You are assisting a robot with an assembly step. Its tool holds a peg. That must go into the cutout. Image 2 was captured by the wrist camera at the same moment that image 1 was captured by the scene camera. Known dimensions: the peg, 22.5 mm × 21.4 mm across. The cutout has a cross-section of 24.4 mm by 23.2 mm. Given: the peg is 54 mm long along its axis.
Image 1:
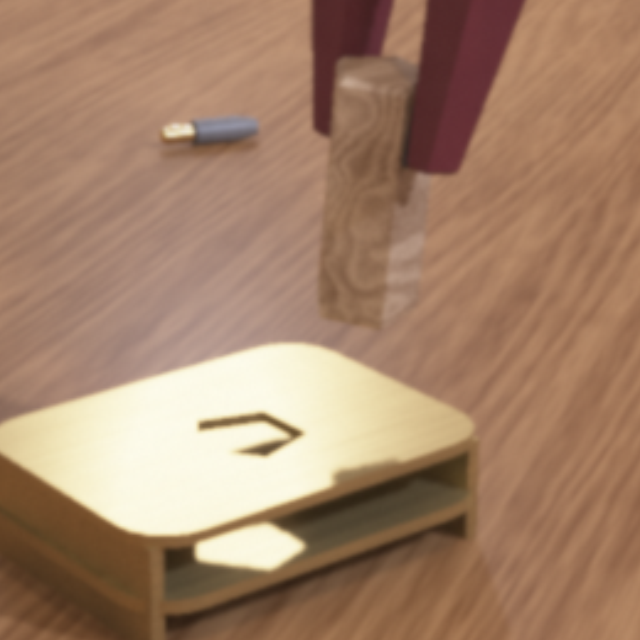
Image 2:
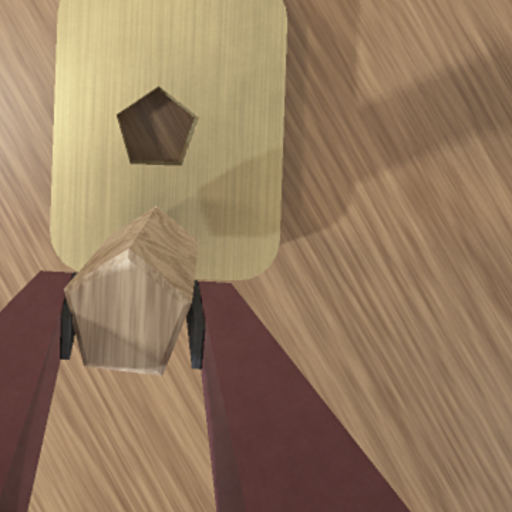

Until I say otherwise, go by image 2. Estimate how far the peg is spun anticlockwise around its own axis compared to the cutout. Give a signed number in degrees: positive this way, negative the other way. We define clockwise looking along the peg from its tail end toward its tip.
-1
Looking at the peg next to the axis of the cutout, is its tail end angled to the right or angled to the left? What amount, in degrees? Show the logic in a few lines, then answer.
Tip at (154, 250)
50 mm back along its center line: (128, 311)
If it were straight, that would be at (159, 312)
The difference has a component of 31.9 px to the left
At about 5.63 px/mm, that's 31.9 / 5.63 = 5.7 mm
Its tail end leans asin(5.7 / 50) = 7° that way, so its tip points to the right
=> 7 degrees left
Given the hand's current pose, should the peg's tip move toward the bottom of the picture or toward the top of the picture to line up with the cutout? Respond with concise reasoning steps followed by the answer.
Tip at (154, 250), cutout at (157, 129)
Gap along the axis ≈ 20.9 mm
Pushed straight in, it lands at (153, 234)
Its miss has a component of 105.3 px toward the bottom of the picture
Scale that way ≈ 3.41 px/mm
Offset = 105.3 / 3.41 = 30.9 mm
=> up
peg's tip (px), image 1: (362, 308)
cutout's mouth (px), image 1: (246, 434)
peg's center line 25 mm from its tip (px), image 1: (372, 201)
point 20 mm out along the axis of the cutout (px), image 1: (246, 344)
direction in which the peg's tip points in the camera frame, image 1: [-0.08, 0.92, 0.39]
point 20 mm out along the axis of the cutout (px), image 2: (158, 131)
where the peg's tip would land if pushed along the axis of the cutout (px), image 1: (360, 398)
